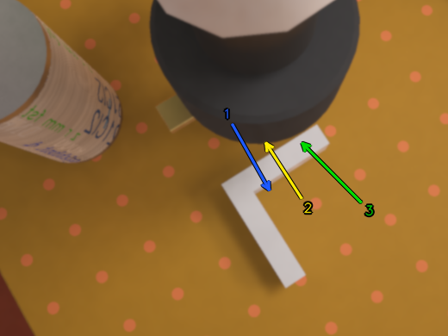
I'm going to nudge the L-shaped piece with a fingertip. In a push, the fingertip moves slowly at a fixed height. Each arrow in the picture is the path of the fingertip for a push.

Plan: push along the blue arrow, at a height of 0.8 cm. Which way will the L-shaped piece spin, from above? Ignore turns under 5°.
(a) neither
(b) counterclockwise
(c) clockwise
a

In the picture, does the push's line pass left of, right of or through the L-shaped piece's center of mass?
Through it

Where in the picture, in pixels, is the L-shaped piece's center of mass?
(272, 198)

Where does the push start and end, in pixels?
From (232, 124) to (269, 189)
